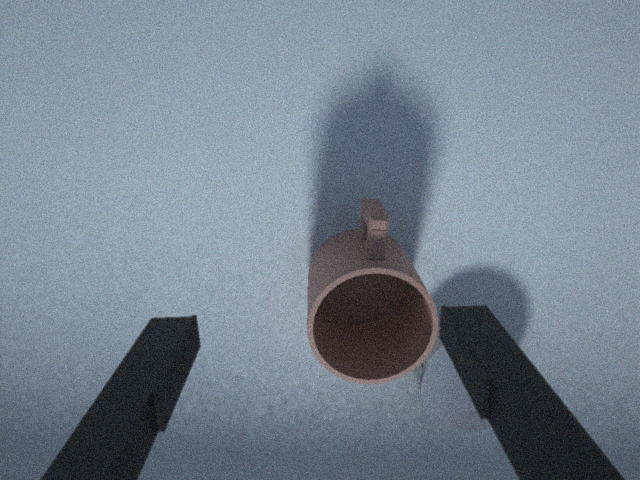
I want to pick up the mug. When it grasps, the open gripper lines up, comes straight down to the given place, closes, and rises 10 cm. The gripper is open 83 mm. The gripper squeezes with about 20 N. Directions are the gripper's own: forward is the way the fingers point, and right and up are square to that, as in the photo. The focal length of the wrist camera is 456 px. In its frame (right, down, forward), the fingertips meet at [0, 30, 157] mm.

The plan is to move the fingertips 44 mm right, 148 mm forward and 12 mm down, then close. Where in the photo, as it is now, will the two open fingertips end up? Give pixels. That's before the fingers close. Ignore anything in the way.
[320, 229] and [446, 224]

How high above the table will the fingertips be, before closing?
39 mm

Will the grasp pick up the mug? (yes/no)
yes
